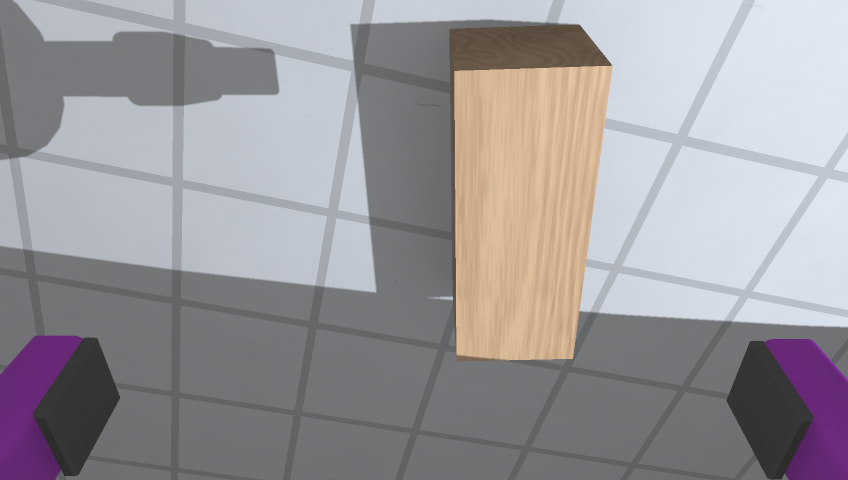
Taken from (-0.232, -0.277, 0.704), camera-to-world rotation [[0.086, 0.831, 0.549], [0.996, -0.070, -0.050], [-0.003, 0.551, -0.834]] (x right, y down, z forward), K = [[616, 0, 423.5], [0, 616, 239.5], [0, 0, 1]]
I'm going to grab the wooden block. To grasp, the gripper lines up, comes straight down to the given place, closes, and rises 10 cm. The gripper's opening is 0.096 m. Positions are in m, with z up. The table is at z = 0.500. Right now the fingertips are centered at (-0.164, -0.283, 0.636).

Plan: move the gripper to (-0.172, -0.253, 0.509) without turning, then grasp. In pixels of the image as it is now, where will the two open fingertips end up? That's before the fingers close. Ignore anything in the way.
(365, 52) and (670, 54)

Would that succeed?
Yes
